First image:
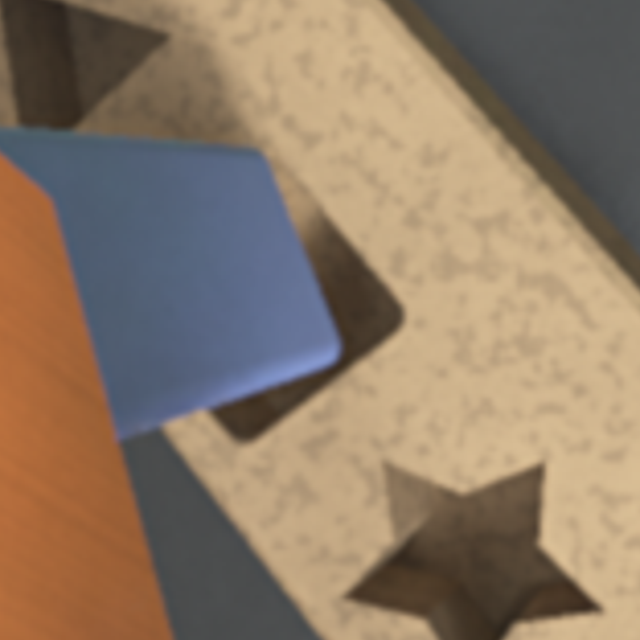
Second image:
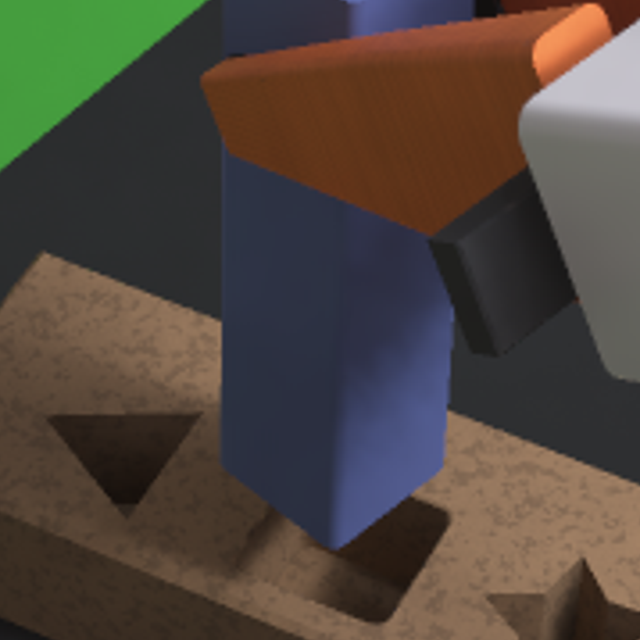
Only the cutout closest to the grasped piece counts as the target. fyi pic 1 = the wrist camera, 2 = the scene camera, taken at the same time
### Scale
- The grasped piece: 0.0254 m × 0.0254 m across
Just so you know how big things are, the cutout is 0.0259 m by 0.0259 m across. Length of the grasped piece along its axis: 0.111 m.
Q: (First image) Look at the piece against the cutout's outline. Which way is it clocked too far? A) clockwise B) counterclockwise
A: A
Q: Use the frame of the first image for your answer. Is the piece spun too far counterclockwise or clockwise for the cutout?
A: Clockwise
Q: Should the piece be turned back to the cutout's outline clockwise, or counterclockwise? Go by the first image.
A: counterclockwise
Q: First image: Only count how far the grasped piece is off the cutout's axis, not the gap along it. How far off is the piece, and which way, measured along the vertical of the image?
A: 2.3 mm toward the top
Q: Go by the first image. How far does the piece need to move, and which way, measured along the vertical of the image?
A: 2.3 mm toward the bottom
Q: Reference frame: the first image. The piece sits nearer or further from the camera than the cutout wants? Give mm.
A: Further, 1.1 mm.
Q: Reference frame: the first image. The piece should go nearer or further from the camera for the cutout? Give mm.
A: Nearer, 1.1 mm.
